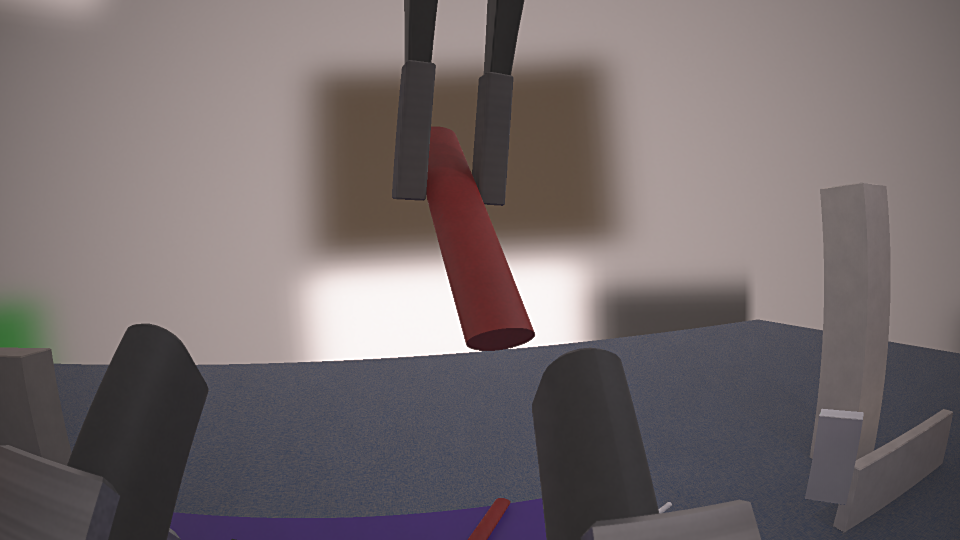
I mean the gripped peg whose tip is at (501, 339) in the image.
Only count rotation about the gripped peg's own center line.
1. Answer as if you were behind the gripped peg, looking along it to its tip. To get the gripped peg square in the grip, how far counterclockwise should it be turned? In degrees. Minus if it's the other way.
6
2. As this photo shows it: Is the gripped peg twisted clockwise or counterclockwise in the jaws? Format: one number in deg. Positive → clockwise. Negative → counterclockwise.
-6
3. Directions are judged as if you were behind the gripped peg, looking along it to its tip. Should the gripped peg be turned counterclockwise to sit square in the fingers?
yes
